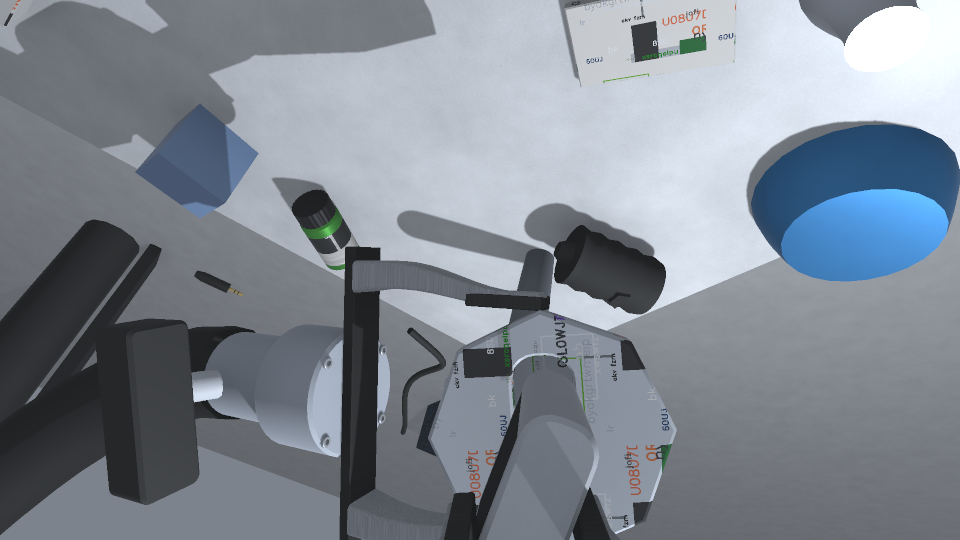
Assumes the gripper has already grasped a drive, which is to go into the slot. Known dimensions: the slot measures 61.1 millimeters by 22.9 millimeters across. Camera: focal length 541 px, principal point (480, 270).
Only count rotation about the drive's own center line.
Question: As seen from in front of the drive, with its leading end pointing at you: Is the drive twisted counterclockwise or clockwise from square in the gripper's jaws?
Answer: counterclockwise
